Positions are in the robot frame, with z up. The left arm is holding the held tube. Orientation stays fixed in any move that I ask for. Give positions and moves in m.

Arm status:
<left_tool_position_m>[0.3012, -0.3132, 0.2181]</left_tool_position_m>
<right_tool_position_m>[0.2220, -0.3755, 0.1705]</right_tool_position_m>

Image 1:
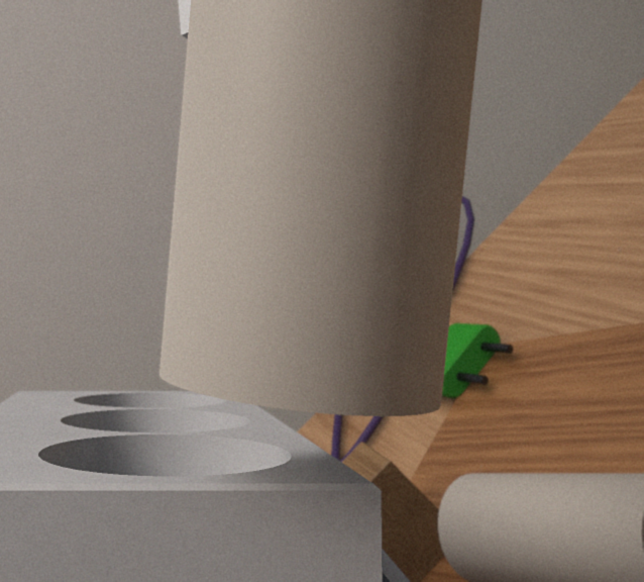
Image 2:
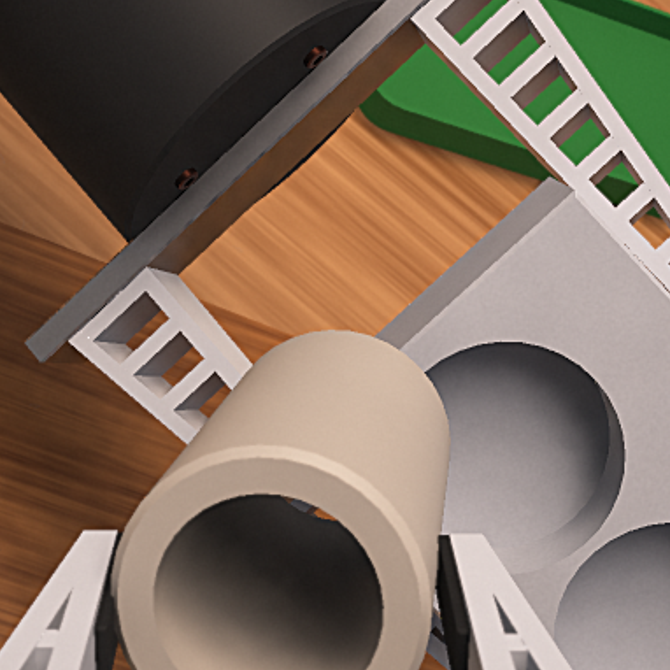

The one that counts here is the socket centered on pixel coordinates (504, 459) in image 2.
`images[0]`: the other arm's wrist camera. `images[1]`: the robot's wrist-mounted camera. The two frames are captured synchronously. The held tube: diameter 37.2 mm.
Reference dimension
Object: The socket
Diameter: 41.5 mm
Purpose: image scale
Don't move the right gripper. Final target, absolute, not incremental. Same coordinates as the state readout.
[0.2220, -0.3755, 0.1705]
